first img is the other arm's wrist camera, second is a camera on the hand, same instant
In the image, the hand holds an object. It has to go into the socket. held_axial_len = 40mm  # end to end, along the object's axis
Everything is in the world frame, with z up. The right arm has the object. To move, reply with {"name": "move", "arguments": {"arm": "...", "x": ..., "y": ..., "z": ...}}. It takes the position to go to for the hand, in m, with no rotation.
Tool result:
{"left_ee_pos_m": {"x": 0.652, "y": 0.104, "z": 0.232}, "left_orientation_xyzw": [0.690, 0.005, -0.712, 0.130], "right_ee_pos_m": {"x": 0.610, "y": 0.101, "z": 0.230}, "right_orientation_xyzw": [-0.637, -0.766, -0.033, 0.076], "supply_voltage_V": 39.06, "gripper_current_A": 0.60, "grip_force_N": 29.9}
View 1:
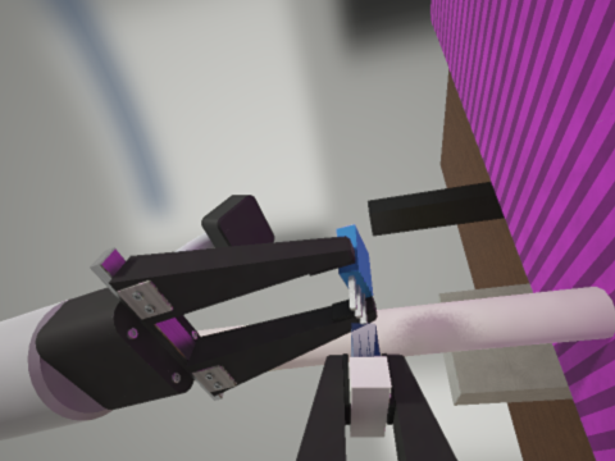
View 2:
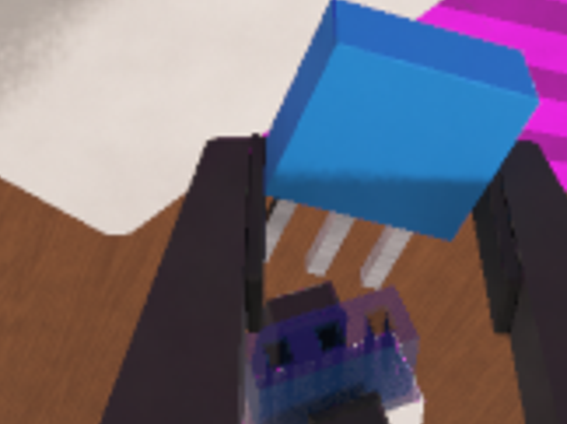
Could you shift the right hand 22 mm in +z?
{"name": "move", "arguments": {"arm": "right", "x": 0.610, "y": 0.101, "z": 0.252}}
